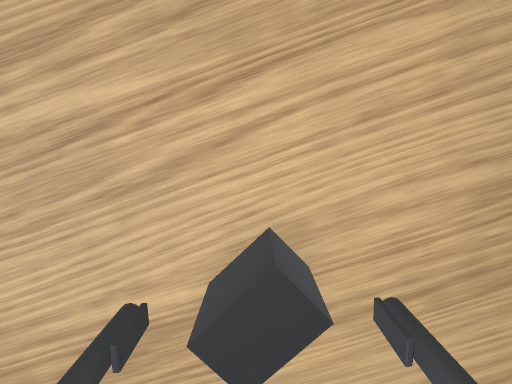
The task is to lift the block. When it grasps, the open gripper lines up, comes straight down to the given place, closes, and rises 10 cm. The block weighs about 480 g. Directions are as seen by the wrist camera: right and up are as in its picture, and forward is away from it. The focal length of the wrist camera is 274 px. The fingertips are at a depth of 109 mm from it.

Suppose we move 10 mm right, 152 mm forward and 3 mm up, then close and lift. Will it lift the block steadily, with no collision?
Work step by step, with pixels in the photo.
Open fingertips: (221, 239) and (315, 236)
Their height above the table: 28 mm
Way in: clear.
The fingers overlap it by 69 mm from their tips.
They meet a corner or a slope.
That's too steep for friction to hold.
Answer: No

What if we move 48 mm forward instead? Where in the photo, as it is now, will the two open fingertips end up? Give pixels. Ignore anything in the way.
(181, 276) and (337, 272)

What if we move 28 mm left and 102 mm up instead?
(77, 55) and (301, 49)
